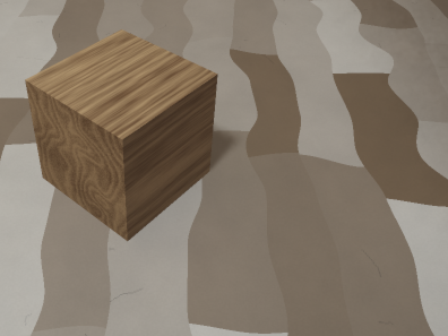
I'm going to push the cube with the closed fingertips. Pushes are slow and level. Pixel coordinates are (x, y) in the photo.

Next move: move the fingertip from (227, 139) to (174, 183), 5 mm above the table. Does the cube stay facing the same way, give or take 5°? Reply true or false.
false
